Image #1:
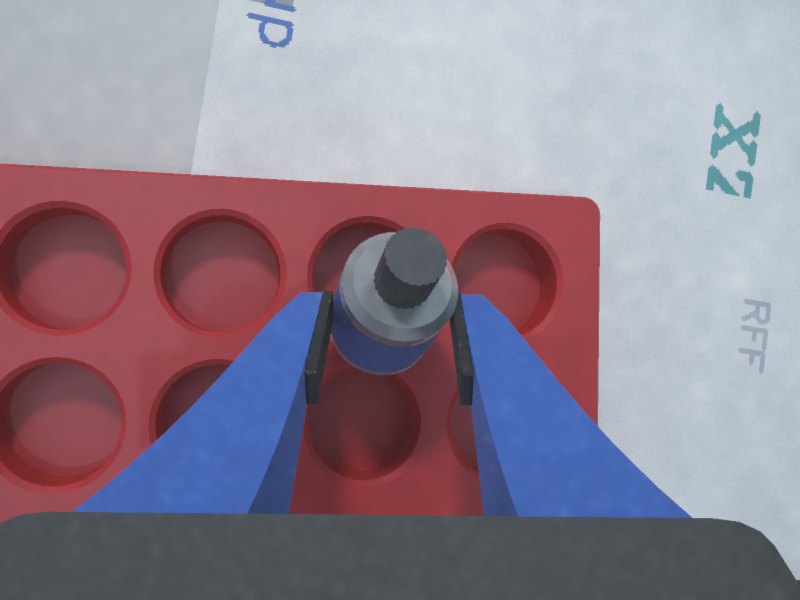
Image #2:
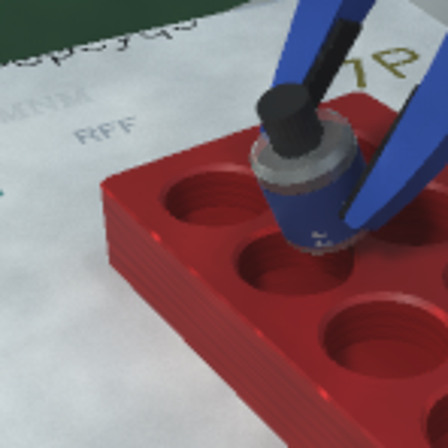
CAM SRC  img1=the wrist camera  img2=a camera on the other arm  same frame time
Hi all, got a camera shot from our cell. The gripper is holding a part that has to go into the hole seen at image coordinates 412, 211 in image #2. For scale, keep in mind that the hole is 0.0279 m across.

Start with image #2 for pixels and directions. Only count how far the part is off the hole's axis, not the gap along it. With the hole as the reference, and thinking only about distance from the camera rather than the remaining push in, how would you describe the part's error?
Closer to the camera than the target

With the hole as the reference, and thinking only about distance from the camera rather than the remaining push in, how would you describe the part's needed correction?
Further from the camera

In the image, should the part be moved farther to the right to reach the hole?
Yes

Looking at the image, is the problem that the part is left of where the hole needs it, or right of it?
It's left of it.

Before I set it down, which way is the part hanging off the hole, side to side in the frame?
Left

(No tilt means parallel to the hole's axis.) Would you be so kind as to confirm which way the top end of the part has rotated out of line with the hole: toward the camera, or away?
Toward

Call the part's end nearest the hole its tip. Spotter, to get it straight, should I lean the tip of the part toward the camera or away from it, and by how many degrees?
Toward the camera, 12°

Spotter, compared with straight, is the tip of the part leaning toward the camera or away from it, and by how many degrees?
Away from the camera, 12°

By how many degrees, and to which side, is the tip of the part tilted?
16° to the right

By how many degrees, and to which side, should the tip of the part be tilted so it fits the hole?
16° to the left
